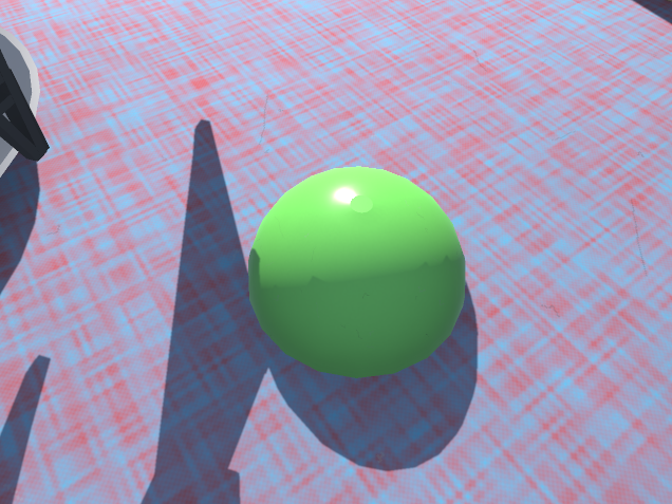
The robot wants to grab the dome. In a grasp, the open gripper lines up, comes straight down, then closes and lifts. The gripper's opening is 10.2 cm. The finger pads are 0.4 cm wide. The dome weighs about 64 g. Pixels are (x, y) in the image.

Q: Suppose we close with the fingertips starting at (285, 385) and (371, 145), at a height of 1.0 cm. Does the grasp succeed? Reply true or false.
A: true
